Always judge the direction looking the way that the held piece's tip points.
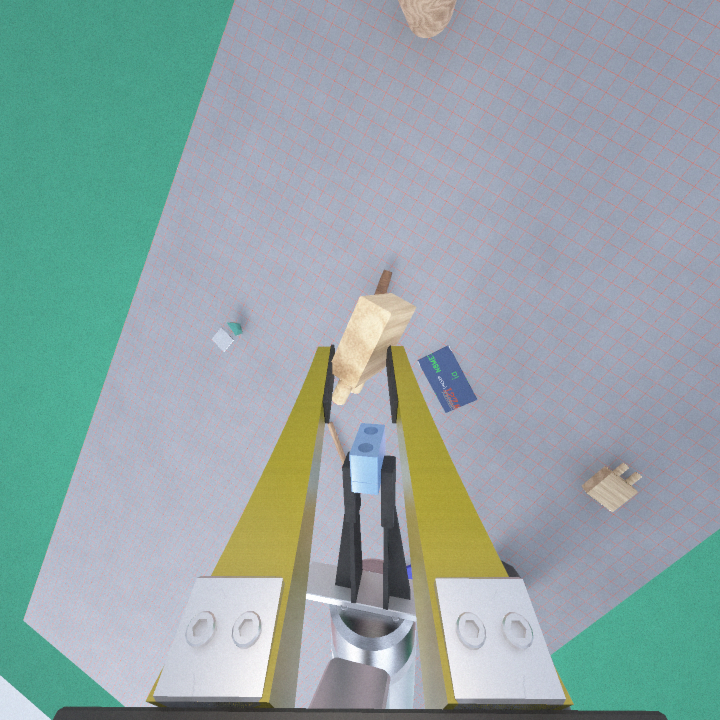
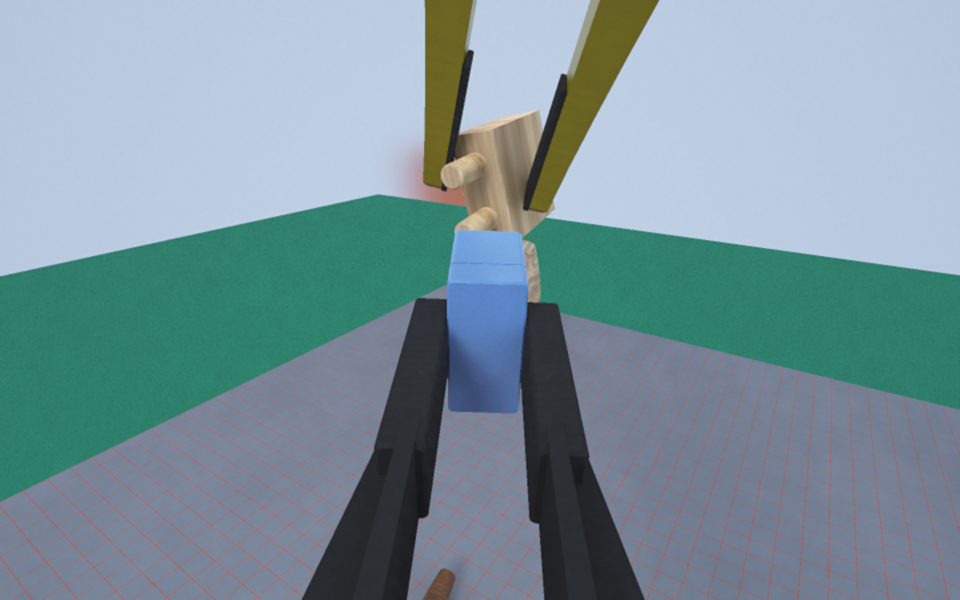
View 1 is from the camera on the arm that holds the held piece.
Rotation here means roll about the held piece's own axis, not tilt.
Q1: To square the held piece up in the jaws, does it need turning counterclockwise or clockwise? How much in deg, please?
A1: 28° counterclockwise
